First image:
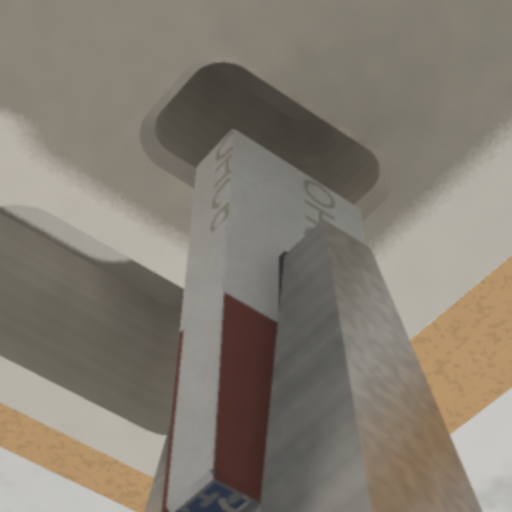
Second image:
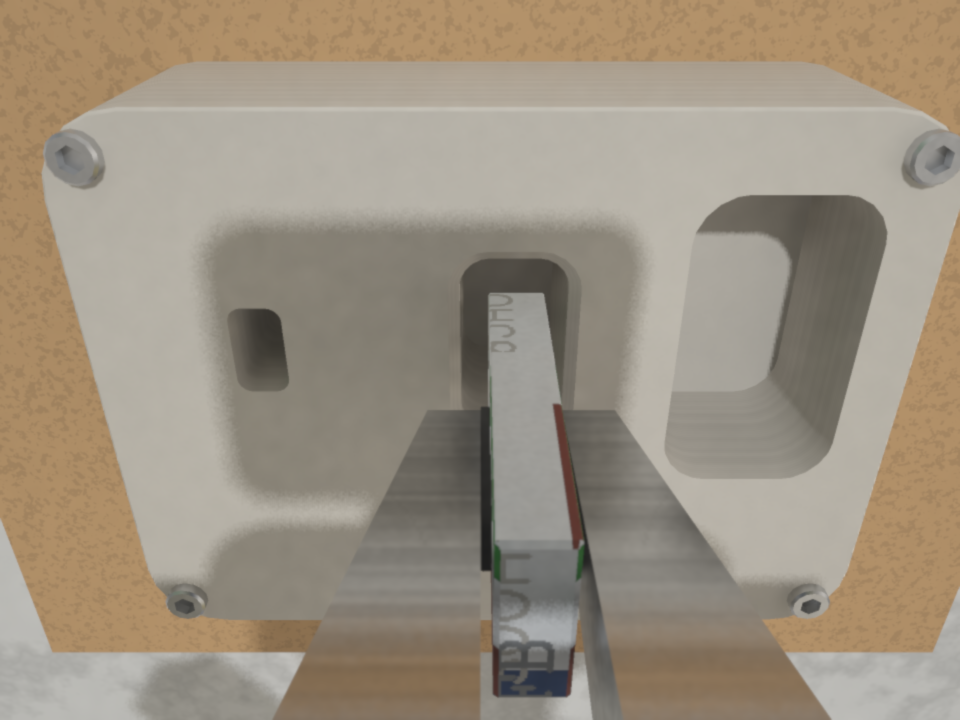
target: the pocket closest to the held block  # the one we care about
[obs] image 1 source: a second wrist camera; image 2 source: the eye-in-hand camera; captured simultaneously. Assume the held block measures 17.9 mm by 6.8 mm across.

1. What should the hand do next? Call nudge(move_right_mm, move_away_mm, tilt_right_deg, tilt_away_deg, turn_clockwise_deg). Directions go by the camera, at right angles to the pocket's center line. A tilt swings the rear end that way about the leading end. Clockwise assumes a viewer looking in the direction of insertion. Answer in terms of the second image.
nudge(-0.2, 1.6, 0, 0, 0)
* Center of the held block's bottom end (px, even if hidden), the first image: (279, 186)
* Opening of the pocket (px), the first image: (268, 158)
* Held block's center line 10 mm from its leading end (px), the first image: (279, 247)
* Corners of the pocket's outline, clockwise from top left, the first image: (215, 56), (395, 174), (316, 249), (139, 142)
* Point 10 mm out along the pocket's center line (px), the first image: (267, 215)
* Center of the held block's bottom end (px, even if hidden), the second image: (514, 354)
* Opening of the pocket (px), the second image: (513, 351)
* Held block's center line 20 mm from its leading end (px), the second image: (521, 447)
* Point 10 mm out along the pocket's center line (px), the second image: (516, 390)
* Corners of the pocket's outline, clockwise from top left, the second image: (458, 263), (571, 263), (561, 429), (461, 429)
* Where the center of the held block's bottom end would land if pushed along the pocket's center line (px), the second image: (513, 340)
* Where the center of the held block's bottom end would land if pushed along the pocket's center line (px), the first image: (279, 165)
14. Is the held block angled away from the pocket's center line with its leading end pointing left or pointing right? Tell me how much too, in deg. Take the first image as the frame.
0°
